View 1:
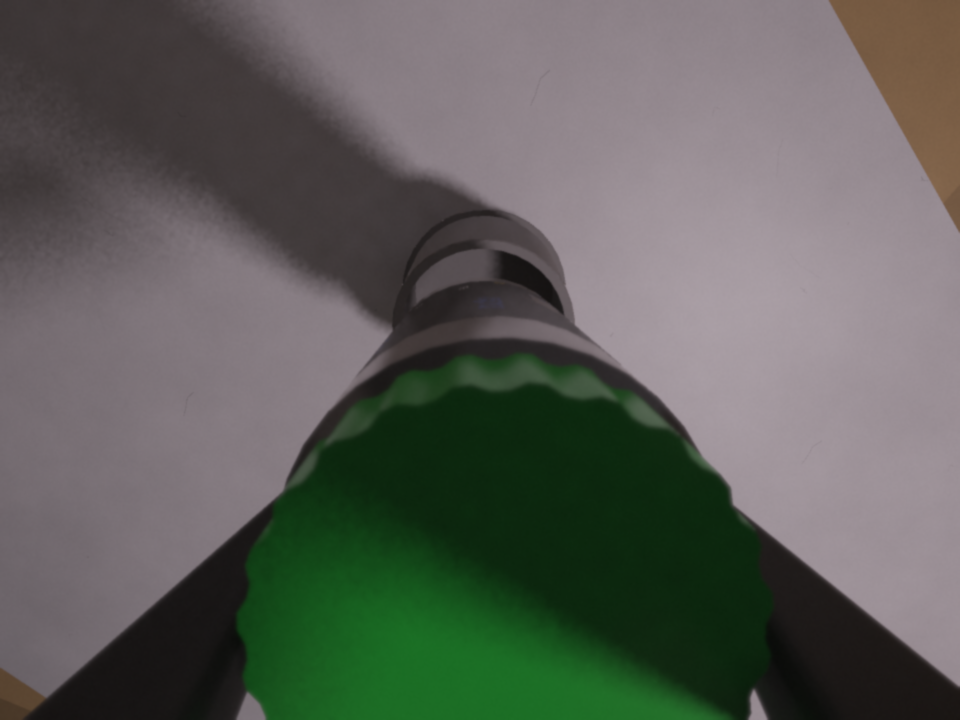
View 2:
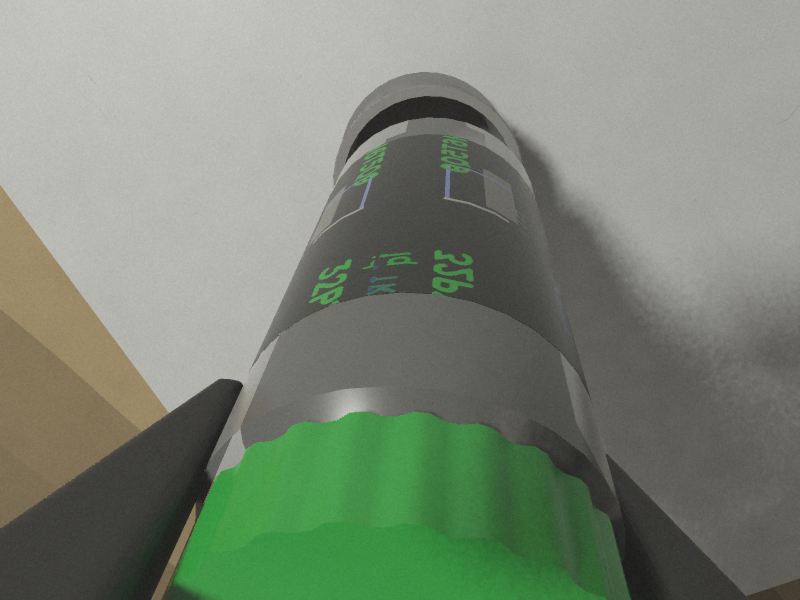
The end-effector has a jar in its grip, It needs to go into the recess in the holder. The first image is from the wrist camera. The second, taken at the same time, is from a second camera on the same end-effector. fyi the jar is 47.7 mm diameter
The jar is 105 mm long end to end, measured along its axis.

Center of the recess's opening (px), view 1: (483, 330)
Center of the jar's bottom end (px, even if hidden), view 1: (482, 372)
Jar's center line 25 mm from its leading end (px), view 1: (484, 398)
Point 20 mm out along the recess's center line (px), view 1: (483, 354)
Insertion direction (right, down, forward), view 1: [0.01, -0.38, 0.93]
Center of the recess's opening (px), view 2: (428, 186)
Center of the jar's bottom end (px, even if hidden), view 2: (432, 216)
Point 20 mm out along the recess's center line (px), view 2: (431, 201)
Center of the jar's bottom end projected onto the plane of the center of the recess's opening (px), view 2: (428, 187)
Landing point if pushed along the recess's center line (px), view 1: (483, 328)

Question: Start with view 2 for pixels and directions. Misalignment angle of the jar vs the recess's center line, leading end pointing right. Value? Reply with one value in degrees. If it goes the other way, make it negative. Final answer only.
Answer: 4

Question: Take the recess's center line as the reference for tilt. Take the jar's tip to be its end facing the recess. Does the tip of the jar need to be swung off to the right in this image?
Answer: No.

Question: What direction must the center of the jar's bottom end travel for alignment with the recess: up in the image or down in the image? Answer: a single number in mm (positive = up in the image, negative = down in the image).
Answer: 0

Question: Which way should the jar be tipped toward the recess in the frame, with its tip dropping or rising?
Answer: dropping

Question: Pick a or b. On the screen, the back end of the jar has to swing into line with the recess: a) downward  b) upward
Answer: b

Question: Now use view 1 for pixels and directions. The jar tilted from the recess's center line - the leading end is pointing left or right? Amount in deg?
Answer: Left, 1°
